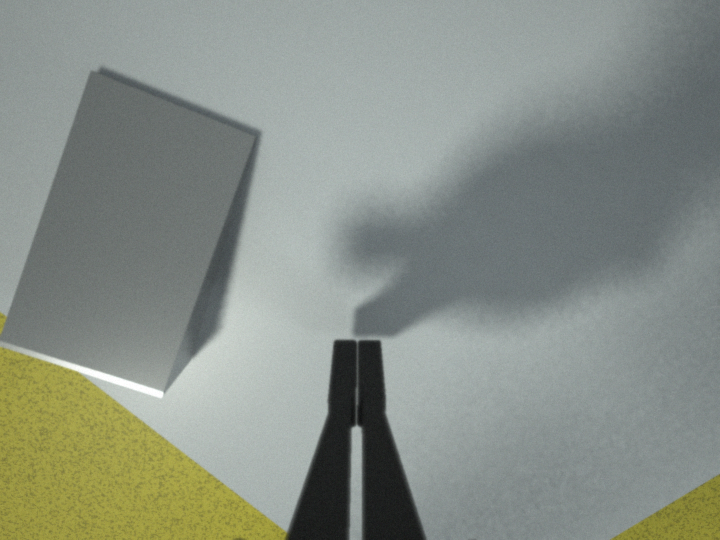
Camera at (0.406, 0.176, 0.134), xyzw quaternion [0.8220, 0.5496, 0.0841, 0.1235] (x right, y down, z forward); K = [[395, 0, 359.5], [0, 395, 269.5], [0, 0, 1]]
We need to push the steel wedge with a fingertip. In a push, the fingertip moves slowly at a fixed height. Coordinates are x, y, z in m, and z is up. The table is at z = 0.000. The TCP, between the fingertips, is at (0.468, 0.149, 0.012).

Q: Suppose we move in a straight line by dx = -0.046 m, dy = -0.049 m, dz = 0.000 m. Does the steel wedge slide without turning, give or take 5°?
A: Yes

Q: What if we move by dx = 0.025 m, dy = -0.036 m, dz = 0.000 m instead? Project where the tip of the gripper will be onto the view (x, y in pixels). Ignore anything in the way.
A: (293, 441)
